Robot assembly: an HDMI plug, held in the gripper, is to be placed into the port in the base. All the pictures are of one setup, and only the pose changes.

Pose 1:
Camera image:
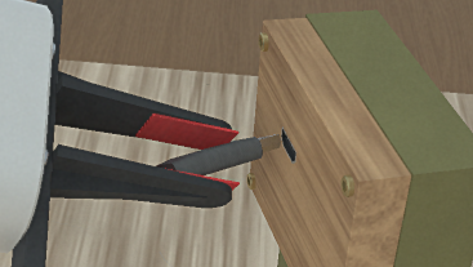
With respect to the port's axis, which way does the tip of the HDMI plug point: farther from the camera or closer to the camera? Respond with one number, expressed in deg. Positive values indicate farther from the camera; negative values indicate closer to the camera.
13.7

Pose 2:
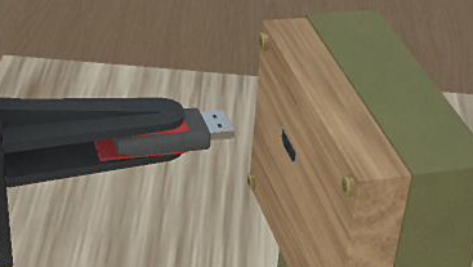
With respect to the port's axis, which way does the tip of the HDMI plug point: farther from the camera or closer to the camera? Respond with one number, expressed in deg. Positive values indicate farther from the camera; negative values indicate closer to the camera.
0.7

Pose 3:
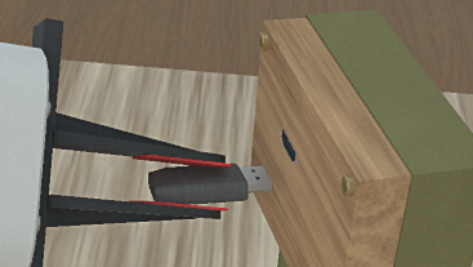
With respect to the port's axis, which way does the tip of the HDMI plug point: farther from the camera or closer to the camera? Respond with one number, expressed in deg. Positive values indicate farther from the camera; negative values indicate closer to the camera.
-2.1
